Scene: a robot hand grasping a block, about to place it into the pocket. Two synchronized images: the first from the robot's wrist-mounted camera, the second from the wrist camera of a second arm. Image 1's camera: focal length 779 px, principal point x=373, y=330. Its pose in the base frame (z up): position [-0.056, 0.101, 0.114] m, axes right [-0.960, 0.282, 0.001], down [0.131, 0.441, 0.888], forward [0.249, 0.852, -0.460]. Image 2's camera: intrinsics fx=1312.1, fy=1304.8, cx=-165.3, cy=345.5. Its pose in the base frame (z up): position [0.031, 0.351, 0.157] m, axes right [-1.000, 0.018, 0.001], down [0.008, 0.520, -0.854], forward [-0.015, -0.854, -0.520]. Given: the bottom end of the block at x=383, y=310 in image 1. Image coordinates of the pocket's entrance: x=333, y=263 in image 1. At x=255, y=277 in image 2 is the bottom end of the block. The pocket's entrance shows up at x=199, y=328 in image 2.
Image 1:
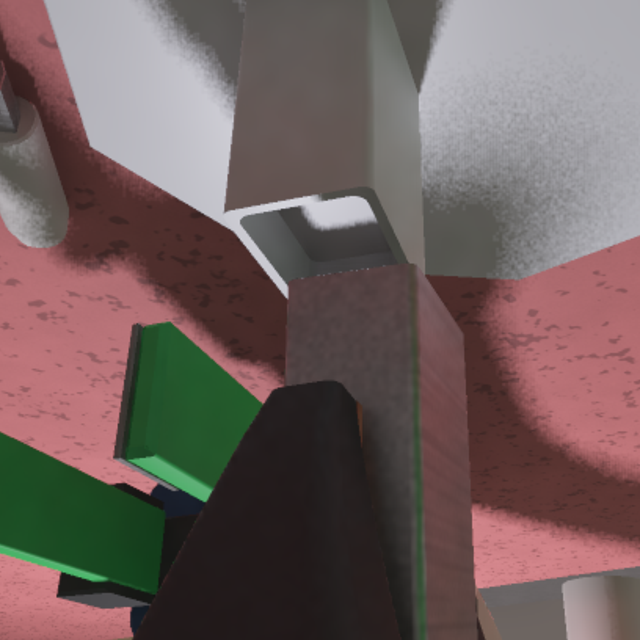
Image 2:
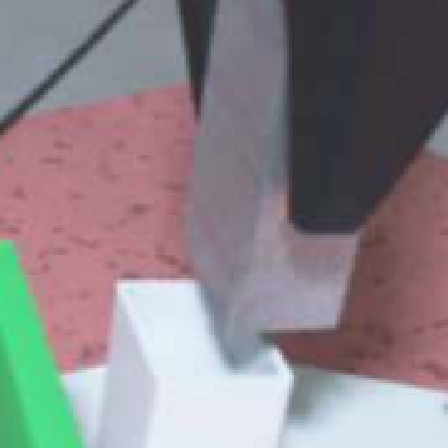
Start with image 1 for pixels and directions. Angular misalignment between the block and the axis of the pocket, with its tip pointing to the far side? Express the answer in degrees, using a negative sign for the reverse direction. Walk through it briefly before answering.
If it were straight, the block would be seen about 61° from end-on
It's seen about 68° from end-on
Its back end leans 68 - 61 = 7° to the far side, so its tip points to the near side
So: -7
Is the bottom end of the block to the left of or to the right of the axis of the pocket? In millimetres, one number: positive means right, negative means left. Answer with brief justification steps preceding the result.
Tip at x=383, y=310, pocket at x=333, y=263
Gap along the axis ≈ 8.6 mm
Pushed straight in, it lands at x=382, y=253
Its miss has a component of 48.8 px right
Scale that way ≈ 7.52 px/mm
Offset = 48.8 / 7.52 = 6.5 mm
So: 6.5
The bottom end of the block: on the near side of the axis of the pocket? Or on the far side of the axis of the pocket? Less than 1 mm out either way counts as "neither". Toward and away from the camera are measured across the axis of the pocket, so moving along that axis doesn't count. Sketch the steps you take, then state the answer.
Image 1: tip at x=383, y=310, pocket at x=333, y=263
Image 2: tip at x=255, y=277, pocket at x=199, y=328
Let g be the gap along the axis, d the offset away from image 1's camera, and s the offset to the right in image 1
s ≈ 6.5 mm
In image 1 it looks 5.8 mm out along the axis: 0.85 g + 0.53 d - 0.02 s = 5.8
In image 2 it looks 8.7 mm out along the axis: 0.87 g - 0.49 d + 0.01 s = 8.7
Solving: g = 8.5 mm, d = -2.5 mm
So: Near side
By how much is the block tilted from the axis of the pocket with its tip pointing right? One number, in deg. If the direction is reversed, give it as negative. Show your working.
Tip at x=383, y=310
30 mm back along its center line: x=385, y=556
If it were straight, that would be at x=385, y=551
The difference has a component of 1.6 px right
At about 8.98 px/mm, that's 1.6 / 8.98 = 0.2 mm
Its back end leans asin(0.2 / 30) = 0° that way
So: 0
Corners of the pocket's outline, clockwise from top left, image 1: x=234, y=217, x=363, y=193, x=416, y=301, x=310, y=316
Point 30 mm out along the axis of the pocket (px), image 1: x=328, y=481
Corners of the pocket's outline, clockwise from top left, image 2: x=126, y=286, x=230, y=285, x=283, y=376, x=165, y=377
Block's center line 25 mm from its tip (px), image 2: x=287, y=124
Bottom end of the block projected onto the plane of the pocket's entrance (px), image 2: x=245, y=327
